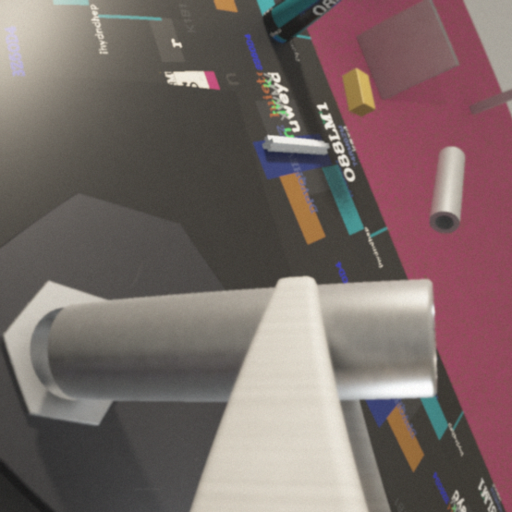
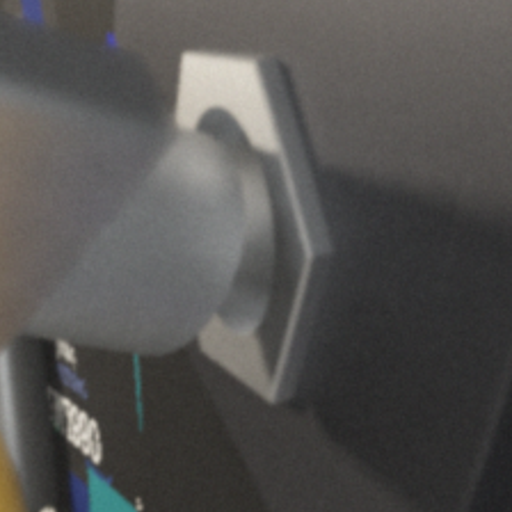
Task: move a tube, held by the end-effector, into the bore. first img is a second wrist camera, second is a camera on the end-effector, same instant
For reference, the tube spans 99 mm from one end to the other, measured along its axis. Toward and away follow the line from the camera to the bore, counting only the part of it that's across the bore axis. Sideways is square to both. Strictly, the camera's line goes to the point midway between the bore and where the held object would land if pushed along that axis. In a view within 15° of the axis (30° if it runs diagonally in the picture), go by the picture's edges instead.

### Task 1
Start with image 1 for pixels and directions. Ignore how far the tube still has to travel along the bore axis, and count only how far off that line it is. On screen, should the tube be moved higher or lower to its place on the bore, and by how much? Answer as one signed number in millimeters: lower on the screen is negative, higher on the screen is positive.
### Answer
+0.8 mm

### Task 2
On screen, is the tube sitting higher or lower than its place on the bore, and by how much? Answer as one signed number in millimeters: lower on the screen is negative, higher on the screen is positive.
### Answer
-0.8 mm
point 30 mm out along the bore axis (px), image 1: (110, 329)
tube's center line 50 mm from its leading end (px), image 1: (230, 346)
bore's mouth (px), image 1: (71, 352)
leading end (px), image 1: (78, 351)
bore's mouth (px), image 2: (227, 220)

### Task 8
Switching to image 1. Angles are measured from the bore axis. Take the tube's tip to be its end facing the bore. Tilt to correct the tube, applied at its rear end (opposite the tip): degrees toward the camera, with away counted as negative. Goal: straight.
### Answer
21°

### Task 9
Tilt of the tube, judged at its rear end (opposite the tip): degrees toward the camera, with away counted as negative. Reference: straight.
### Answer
-21°
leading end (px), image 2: (167, 242)
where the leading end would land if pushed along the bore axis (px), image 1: (69, 356)

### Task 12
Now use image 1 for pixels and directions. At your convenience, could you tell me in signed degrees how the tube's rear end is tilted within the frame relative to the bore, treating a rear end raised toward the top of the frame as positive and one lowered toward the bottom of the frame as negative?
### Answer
-20°

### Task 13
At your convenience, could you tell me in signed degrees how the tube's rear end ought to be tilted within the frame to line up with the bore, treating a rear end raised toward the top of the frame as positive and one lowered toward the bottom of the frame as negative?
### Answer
+20°

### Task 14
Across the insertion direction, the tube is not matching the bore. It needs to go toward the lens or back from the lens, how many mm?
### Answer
Back from the lens, 1.2 mm.

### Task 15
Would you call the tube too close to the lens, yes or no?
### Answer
Yes
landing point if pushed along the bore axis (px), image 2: (230, 230)
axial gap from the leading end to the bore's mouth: 8.1 mm

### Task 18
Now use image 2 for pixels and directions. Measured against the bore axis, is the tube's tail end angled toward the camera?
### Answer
yes

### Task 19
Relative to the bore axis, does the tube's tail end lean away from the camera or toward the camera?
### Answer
toward
